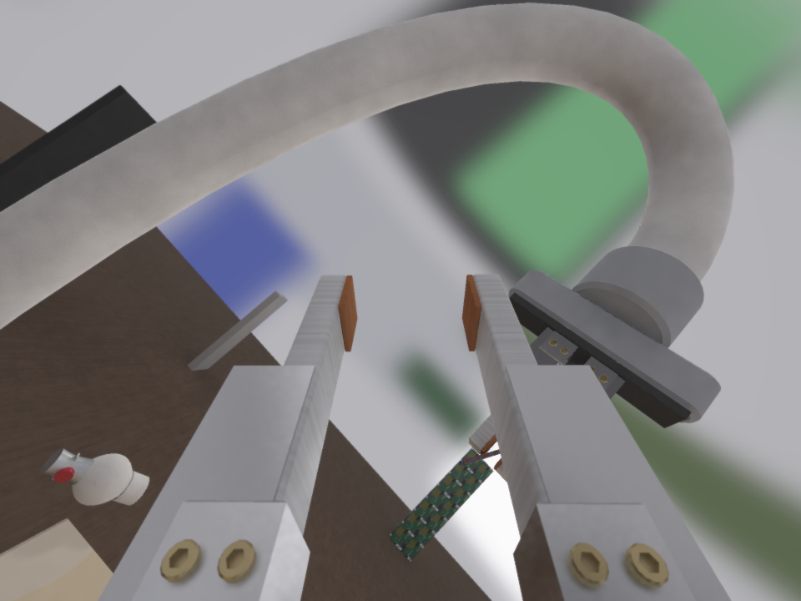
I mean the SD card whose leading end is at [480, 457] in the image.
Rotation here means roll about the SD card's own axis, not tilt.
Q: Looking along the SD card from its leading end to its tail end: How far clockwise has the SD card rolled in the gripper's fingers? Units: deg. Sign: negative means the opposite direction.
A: +28
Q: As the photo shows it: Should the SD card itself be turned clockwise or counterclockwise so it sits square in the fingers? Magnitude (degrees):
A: counterclockwise, 28°
